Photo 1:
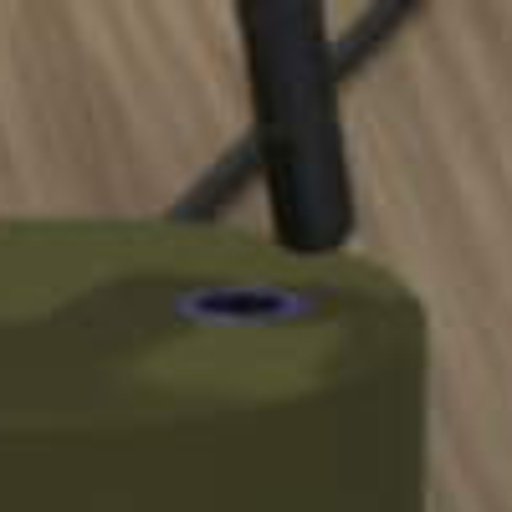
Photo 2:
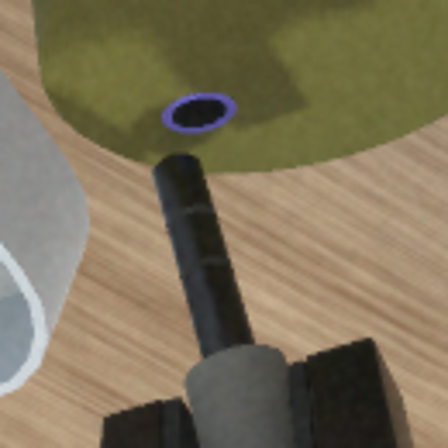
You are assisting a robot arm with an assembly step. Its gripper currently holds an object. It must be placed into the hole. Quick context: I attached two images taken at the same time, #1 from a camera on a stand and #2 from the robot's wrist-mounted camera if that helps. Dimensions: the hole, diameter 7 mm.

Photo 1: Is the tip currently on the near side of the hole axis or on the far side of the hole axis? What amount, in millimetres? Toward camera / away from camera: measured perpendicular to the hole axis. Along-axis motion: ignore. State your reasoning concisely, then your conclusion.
Photo 1: tip at (318, 245), hole at (241, 305)
Photo 2: tip at (175, 163), hole at (199, 112)
Let g be the gap along the axis, d the offset away from photo 1's camera, and s the offset to the right in photo 1
s ≈ 5.8 mm
In photo 1 it looks 4.3 mm out along the axis: 0.97 g + 0.24 d = 4.3
In photo 2 it looks -4.1 mm across the axis (right is positive): 0.63 d - 0.78 s = -4.1
Solving: g = 4.3 mm, d = 0.7 mm
=> 0.7 mm to the far side
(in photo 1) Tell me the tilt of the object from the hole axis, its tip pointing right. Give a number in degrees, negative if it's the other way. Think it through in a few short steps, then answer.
Tip at (318, 245)
10 mm back along its center line: (296, 110)
If it were straight, that would be at (317, 107)
The difference has a component of 21.7 px left
At about 13.64 px/mm, that's 21.7 / 13.64 = 1.6 mm
Its back end leans asin(1.6 / 10) = 9° that way, so its tip points right
=> 9
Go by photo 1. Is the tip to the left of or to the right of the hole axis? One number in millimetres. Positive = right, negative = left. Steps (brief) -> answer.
Tip at (318, 245), hole at (241, 305)
Gap along the axis ≈ 4.3 mm
Pushed straight in, it lands at (318, 302)
Its miss has a component of 76.8 px right
Scale that way ≈ 13.29 px/mm
Offset = 76.8 / 13.29 = 5.8 mm
=> 5.8
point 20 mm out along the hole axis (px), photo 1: (237, 28)
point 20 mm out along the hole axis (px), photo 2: (225, 258)
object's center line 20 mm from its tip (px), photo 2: (213, 297)
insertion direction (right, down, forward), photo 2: [-0.15, -0.87, 0.48]
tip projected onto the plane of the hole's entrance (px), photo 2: (170, 134)
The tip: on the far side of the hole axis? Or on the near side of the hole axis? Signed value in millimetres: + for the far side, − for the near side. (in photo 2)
4.1
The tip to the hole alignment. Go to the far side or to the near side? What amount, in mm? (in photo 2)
4.1 mm to the near side
